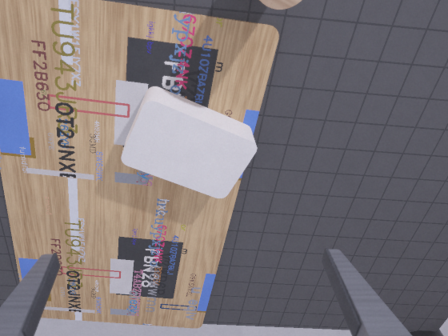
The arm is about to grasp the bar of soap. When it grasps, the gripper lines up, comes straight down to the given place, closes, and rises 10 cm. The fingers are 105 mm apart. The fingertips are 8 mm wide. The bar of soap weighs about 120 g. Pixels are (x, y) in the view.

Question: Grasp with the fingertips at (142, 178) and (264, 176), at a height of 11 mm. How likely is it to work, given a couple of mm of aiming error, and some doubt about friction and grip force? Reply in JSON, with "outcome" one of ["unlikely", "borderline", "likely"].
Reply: {"outcome": "unlikely"}
